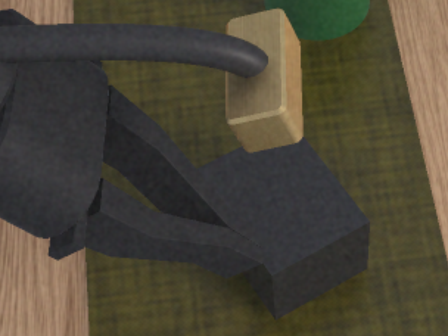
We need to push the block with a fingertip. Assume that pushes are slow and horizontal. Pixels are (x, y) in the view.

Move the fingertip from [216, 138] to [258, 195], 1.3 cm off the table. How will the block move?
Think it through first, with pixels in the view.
In the view, it goes mostly down.
The center of mass is at [283, 220]. Projected to the push's height, it's at [284, 231].
The push's line passes through the center of mass.
Pushing down, through the center of mass, slides it with almost no turn.
Answer: It slides along with almost no turn.
